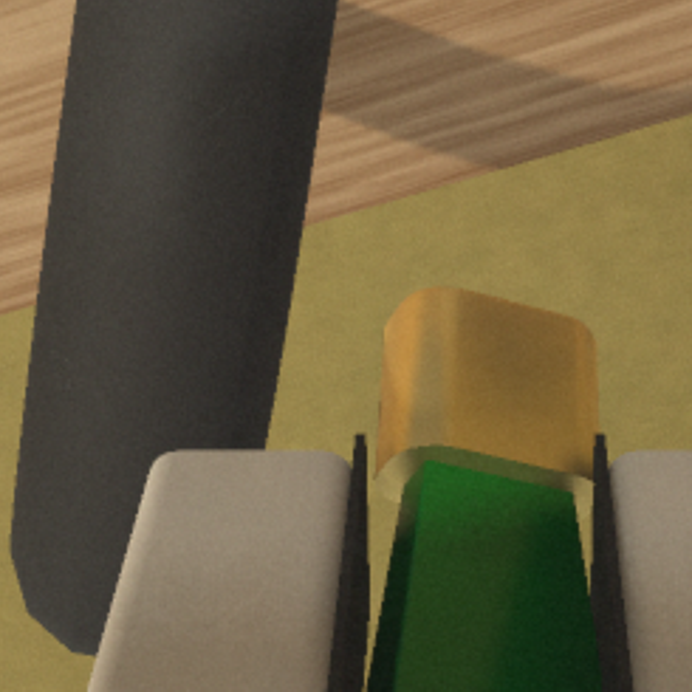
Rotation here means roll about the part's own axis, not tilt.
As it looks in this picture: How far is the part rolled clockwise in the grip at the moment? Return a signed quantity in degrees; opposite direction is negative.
23.8
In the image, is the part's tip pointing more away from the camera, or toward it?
away
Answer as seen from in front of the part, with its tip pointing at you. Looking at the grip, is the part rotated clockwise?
no
